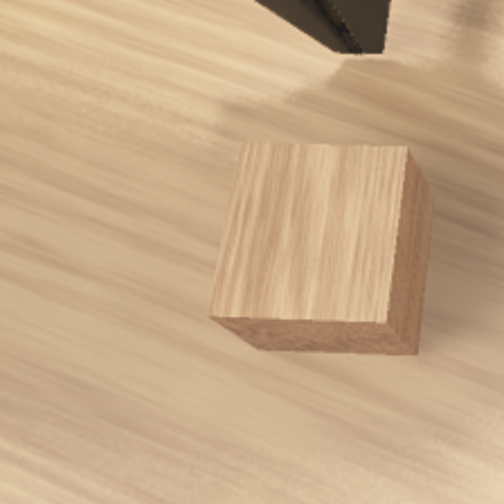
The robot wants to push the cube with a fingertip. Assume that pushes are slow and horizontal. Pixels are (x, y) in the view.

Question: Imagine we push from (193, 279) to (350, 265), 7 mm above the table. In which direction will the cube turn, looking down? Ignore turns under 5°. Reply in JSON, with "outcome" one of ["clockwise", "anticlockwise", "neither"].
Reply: {"outcome": "neither"}
